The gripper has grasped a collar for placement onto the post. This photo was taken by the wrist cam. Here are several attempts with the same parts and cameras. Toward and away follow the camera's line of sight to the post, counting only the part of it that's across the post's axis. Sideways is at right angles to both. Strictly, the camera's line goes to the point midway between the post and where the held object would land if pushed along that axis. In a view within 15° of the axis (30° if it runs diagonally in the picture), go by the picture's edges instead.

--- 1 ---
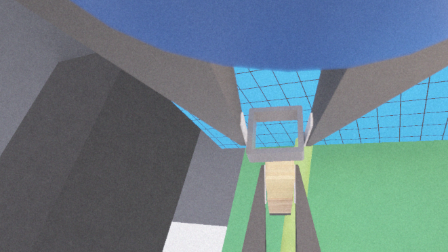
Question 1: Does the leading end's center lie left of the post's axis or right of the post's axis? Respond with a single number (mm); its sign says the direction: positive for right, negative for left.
-1.9

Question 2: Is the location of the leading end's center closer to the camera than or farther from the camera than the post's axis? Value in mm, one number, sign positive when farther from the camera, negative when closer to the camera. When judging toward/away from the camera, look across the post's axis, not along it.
-4.8

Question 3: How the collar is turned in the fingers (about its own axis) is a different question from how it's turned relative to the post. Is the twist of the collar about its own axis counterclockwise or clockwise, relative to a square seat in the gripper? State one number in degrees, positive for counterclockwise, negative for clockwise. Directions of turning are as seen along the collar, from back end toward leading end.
-1

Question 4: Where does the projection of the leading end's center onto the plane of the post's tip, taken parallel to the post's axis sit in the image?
[277, 169]

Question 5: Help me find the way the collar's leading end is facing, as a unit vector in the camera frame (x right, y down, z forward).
[0.10, 0.46, 0.88]

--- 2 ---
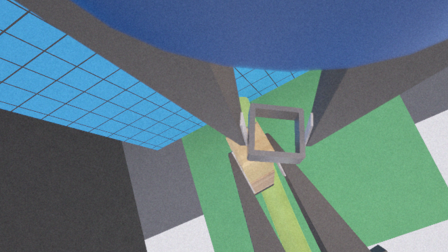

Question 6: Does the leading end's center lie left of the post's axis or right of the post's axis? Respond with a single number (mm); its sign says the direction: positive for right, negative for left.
+15.8

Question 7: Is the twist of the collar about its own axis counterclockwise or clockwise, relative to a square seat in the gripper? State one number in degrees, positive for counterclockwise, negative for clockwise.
0

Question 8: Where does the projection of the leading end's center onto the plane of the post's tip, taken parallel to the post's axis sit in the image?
[273, 142]

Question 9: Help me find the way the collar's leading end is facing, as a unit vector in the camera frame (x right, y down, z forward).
[-0.20, 0.31, 0.93]

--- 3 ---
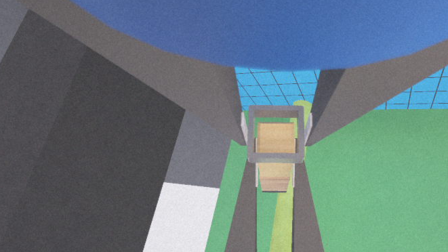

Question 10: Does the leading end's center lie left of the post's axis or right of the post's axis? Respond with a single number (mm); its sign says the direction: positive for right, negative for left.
0.0

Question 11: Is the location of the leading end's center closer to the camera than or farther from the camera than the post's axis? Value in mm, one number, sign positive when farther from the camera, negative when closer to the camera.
0.0

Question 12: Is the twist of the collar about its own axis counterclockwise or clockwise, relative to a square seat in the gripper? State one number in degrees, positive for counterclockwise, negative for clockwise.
0

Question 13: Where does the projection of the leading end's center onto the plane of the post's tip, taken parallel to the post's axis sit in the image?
[275, 138]

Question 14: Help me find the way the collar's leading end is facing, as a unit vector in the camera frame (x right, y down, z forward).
[-0.01, 0.25, 0.97]

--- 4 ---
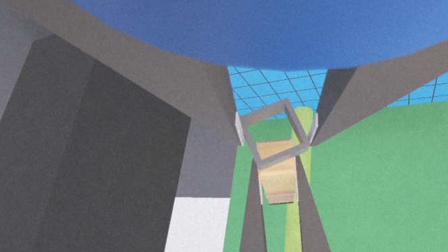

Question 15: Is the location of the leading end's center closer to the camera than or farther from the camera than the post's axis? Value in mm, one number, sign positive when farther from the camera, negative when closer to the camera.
+9.7

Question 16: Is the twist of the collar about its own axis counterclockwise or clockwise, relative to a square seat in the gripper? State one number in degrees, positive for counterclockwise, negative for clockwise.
+24

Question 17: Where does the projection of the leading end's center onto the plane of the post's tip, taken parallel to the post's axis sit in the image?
[274, 142]

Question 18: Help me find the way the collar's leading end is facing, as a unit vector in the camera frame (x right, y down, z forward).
[-0.01, 0.25, 0.97]

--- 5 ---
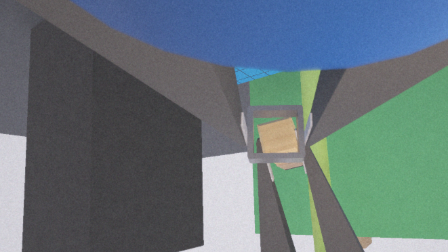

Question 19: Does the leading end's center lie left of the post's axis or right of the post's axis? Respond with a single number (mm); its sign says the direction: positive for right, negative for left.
+0.7

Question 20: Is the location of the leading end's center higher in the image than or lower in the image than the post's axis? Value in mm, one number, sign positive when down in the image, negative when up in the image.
+2.3

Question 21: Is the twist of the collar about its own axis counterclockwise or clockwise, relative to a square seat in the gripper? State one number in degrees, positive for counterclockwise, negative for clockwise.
+2

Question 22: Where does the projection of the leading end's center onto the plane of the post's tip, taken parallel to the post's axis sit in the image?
[278, 140]

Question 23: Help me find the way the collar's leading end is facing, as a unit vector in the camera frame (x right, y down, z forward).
[-0.01, 0.25, 0.97]

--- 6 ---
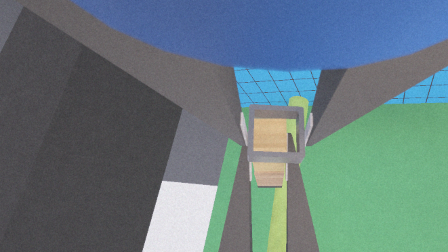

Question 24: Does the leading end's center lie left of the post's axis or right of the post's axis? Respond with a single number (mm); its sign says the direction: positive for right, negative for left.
+4.4

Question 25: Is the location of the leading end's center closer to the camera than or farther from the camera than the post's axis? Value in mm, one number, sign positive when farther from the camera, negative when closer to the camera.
-4.5

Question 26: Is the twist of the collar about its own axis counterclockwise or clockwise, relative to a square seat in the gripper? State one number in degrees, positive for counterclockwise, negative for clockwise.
0

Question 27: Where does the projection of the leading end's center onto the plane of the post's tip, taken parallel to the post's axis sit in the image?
[275, 139]

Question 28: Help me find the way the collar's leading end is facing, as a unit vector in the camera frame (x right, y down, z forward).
[-0.09, 0.30, 0.95]

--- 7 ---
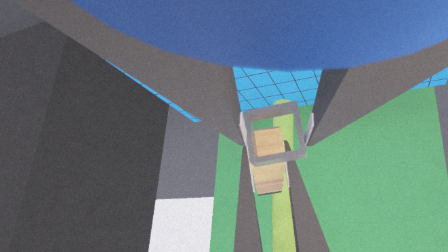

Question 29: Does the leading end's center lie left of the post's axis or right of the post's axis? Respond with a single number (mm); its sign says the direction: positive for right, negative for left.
+7.1

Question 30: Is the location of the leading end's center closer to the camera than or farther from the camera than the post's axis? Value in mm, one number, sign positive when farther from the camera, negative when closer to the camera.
+0.6

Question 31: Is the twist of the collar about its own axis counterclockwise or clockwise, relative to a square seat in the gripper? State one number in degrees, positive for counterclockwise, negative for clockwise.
+9

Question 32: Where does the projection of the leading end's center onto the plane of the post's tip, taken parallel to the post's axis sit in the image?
[276, 142]

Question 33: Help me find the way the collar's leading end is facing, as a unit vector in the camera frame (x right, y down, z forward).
[0.15, 0.20, 0.97]

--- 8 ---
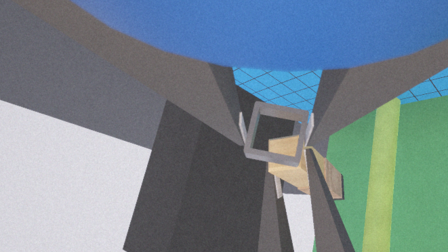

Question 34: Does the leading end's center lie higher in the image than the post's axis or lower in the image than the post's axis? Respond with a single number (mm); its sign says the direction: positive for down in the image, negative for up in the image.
-5.0

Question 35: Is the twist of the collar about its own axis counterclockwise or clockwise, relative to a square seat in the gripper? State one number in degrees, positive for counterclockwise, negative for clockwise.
-11

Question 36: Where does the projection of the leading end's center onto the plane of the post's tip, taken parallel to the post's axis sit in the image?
[286, 145]

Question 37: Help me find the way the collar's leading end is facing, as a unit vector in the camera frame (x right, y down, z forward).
[-0.01, 0.25, 0.97]
